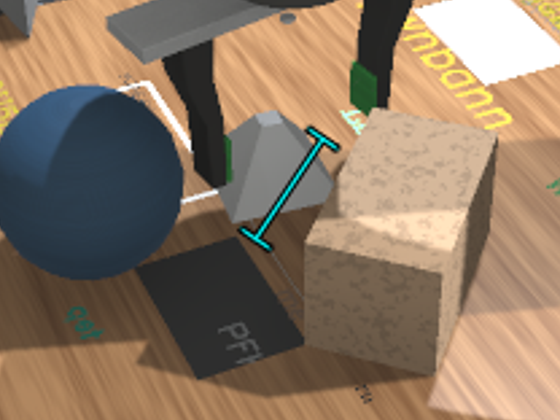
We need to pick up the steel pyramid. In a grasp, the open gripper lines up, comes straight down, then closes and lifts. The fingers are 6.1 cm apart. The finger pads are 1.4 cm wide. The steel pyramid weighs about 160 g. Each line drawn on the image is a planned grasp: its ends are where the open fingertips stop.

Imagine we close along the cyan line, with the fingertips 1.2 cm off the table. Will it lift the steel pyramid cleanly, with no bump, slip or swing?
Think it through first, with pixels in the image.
Open fingertips: (255, 238) and (322, 138)
Way in: clear.
The fingers overlap it by 1.1 cm from their tips.
They meet a corner or a slope.
That's too steep for friction to hold.
Answer: No
